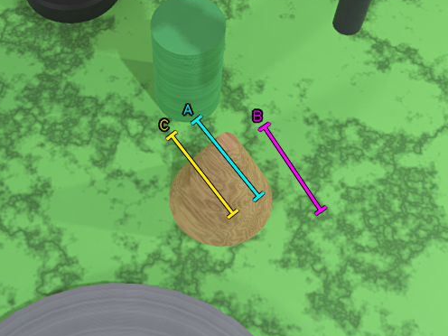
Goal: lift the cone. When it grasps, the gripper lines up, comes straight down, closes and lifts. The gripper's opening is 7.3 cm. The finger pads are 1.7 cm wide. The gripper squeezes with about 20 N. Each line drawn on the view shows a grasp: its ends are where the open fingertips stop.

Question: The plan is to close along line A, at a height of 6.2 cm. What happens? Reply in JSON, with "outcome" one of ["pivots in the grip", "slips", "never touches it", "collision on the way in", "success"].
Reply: {"outcome": "success"}
